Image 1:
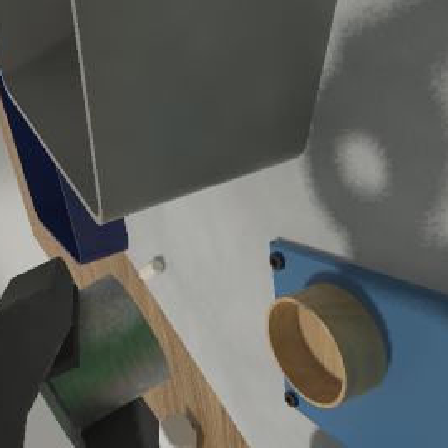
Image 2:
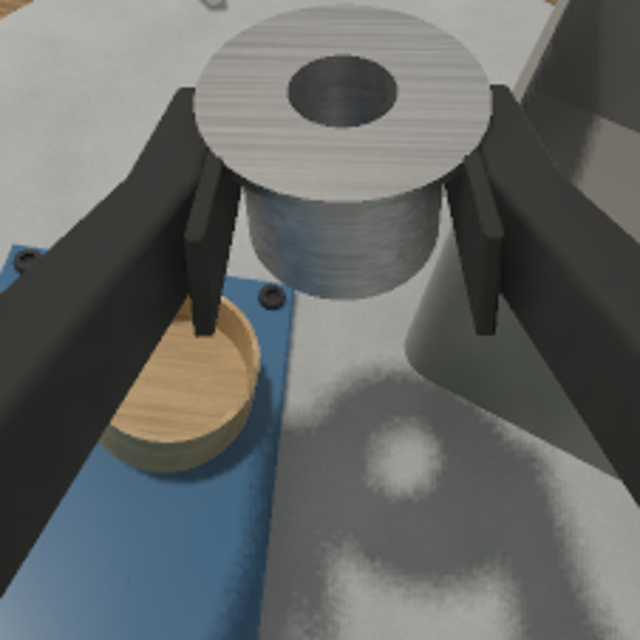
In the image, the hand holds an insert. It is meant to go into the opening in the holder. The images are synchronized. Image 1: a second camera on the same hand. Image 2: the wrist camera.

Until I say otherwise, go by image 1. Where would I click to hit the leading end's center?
(137, 326)
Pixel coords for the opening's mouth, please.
(301, 352)
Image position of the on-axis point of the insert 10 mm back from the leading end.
(105, 344)
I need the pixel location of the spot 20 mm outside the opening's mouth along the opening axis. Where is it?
(242, 376)
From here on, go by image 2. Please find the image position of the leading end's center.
(343, 220)
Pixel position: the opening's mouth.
(173, 356)
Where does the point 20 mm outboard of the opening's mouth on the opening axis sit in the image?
(178, 299)
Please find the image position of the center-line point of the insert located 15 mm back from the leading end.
(343, 158)
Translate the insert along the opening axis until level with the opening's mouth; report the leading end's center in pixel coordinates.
(303, 365)
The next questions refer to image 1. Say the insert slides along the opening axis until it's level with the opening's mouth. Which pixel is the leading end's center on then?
(289, 269)
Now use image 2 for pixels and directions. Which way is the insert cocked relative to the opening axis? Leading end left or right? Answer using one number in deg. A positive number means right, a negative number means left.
11
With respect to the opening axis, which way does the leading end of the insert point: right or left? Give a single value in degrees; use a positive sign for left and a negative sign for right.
-11
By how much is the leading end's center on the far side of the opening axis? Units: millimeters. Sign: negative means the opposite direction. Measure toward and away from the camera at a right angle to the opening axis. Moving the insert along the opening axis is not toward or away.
2.8
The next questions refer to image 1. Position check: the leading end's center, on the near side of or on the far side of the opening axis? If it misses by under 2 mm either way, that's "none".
near side
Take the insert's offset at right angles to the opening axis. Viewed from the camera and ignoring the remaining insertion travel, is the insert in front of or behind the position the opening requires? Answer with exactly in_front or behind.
in_front
